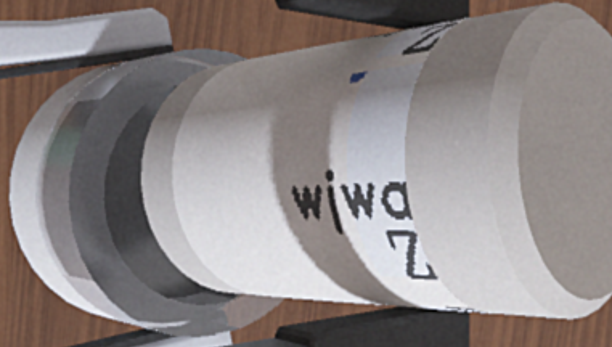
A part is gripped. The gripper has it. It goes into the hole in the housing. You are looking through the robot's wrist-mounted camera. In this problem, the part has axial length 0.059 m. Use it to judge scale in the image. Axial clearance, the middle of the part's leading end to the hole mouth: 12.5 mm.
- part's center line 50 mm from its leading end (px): (518, 163)
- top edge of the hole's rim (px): (217, 81)

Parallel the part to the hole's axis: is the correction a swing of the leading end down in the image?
no
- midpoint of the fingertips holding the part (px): (450, 167)
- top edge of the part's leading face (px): (234, 80)
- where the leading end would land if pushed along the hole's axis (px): (191, 177)
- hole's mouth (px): (213, 192)
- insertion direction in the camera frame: [-0.72, 0.00, 0.69]

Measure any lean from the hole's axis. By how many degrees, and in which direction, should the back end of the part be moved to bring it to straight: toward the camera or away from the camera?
6.1°, toward the camera

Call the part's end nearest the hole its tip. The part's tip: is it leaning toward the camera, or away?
toward

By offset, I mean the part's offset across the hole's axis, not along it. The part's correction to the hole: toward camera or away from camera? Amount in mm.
Away from camera, 4.1 mm.

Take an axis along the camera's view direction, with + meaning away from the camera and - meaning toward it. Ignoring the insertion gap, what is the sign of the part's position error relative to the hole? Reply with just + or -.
-
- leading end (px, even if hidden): (234, 178)
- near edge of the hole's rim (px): (104, 190)

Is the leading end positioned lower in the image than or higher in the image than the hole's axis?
higher

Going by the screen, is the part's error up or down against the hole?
The error is up on the screen.
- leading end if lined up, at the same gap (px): (257, 194)
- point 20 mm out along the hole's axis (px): (286, 195)
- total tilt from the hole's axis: 6.6°
